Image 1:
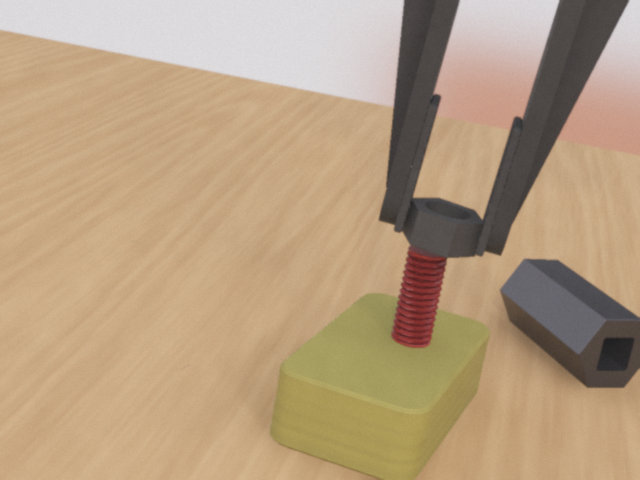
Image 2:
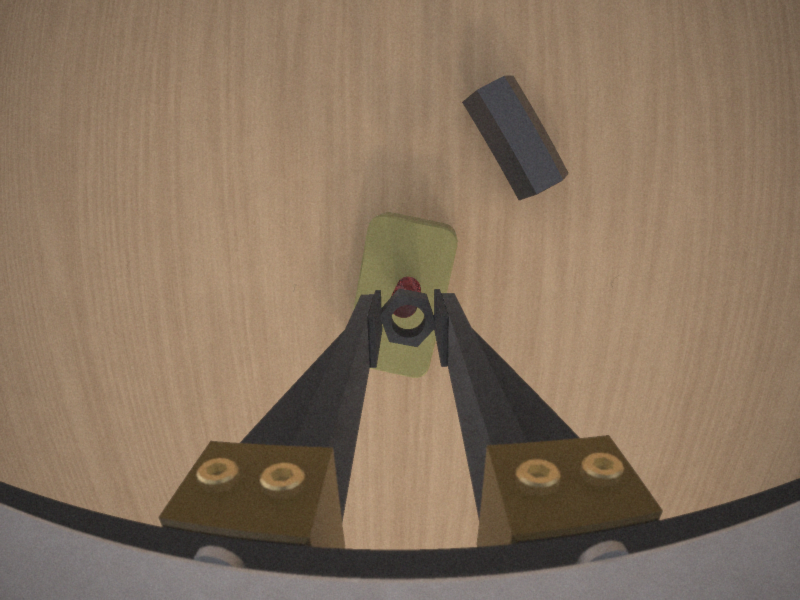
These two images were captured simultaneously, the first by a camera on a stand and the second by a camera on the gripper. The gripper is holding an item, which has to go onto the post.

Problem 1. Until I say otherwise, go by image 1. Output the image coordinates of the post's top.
(428, 250)

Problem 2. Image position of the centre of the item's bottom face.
(437, 244)

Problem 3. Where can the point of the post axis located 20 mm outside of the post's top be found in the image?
(444, 168)

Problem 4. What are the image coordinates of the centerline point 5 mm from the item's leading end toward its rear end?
(443, 224)

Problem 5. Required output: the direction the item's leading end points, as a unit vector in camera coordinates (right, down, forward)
[-0.24, 0.92, 0.32]

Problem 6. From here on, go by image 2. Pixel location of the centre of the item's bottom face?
(408, 313)

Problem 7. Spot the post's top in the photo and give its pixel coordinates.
(403, 304)

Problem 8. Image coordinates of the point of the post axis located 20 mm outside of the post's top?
(396, 323)

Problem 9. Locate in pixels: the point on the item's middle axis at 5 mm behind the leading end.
(408, 318)

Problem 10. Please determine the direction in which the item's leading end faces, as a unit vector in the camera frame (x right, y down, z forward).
[0.01, -0.26, 0.97]

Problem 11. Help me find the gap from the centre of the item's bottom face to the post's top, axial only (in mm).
2.6

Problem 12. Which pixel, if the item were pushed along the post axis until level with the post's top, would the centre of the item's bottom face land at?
(408, 311)

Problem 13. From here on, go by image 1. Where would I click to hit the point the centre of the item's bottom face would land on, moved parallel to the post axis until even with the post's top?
(435, 254)

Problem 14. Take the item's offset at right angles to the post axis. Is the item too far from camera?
No

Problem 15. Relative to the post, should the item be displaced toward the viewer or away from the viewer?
Away from the viewer

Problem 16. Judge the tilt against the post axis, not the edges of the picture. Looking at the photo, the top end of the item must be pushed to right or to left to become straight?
left

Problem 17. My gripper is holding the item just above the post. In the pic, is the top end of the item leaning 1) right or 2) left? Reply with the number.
1
